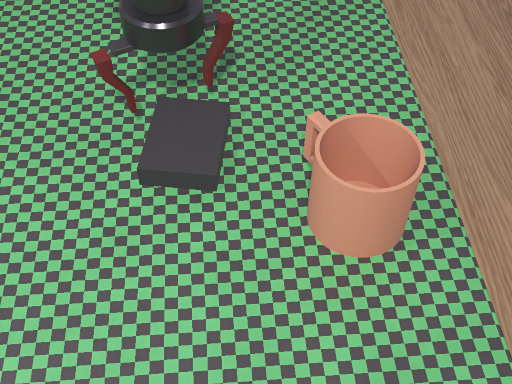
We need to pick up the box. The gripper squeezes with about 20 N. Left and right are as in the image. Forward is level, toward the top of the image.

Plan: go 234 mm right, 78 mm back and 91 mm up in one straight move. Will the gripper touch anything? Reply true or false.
false
